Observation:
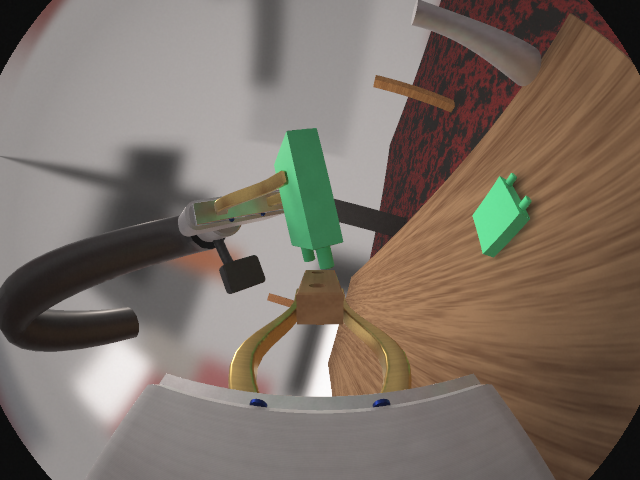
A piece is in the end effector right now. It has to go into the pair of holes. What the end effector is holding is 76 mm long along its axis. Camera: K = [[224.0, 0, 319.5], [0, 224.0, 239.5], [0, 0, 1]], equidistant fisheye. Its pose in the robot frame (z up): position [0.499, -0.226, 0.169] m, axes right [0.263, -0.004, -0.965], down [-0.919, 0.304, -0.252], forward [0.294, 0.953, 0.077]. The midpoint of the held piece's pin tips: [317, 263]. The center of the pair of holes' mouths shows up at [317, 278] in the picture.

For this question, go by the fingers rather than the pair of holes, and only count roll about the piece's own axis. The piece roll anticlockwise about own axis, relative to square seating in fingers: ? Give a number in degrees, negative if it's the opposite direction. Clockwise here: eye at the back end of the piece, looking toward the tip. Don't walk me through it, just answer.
-27
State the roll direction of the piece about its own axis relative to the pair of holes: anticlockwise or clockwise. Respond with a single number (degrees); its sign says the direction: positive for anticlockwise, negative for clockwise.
18
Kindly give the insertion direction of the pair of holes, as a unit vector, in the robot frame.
[-0.91, 0.34, -0.25]
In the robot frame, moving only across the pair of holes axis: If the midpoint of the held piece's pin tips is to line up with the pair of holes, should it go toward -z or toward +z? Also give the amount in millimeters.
-z, 0.7 mm
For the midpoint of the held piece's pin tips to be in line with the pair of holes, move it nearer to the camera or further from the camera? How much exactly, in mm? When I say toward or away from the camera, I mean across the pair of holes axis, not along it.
Hard to tell from this view: somewhere between 18.0 mm nearer and 6.0 mm nearer. I'd look again from closer, or from another side.
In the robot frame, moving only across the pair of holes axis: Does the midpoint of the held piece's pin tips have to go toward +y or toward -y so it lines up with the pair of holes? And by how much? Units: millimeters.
Unclear from this view: probably between 15.0 mm -y and 1.0 mm -y. A closer look or another angle would help.
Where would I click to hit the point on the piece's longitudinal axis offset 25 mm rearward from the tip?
[308, 225]
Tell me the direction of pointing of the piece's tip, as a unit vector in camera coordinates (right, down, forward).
[0.22, 0.97, 0.08]
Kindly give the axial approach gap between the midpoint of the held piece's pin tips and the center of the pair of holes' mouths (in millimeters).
7.7 mm
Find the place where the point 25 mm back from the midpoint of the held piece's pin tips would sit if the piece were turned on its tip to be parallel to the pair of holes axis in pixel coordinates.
[317, 224]
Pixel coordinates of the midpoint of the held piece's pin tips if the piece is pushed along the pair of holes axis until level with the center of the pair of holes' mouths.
[317, 275]
